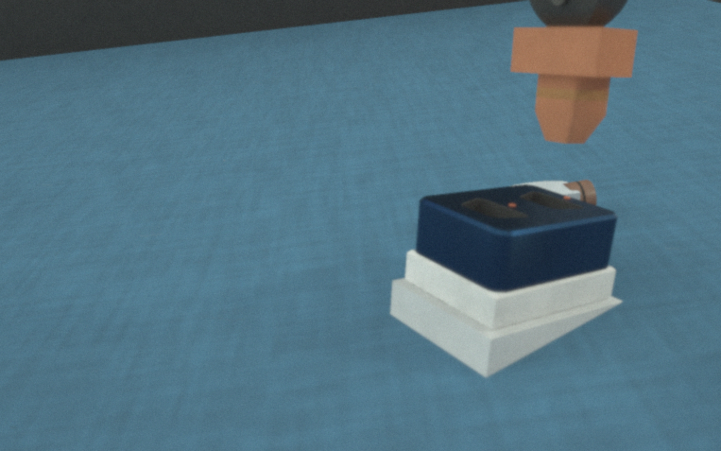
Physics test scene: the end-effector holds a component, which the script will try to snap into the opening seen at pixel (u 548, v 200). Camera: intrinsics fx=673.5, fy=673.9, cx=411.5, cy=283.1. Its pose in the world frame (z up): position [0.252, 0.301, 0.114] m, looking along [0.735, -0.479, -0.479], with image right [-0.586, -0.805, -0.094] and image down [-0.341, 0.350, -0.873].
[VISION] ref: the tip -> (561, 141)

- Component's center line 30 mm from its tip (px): (575, 13)
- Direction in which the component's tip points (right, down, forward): [-0.04, 0.95, 0.32]
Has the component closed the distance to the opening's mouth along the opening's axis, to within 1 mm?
No
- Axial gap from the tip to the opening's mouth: 24.6 mm
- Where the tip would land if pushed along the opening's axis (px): (547, 234)
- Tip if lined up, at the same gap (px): (560, 122)
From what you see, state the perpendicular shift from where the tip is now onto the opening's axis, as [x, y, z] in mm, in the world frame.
[25.2, -26.3, -5.5]
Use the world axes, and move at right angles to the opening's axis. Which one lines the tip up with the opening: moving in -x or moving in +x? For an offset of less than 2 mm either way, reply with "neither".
+x
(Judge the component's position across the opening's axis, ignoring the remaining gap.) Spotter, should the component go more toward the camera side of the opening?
No
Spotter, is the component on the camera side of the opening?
Yes
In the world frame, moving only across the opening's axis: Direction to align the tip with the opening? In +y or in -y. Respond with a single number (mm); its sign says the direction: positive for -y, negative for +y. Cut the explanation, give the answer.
26.3
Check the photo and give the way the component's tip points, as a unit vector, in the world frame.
[-0.06, 0.21, -0.98]
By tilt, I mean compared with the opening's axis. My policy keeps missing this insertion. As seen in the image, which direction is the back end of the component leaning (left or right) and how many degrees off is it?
Left, 3 degrees
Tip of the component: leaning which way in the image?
Right
